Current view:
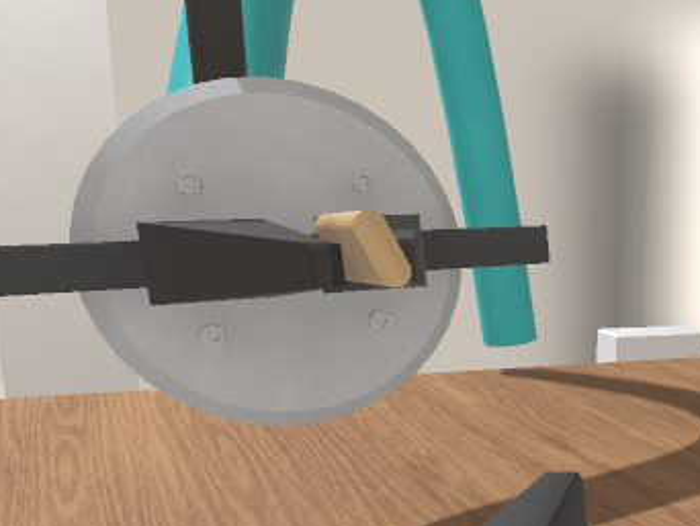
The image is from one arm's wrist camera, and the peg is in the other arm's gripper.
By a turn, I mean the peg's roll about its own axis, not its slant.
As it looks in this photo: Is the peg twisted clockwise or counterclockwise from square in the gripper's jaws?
Counterclockwise
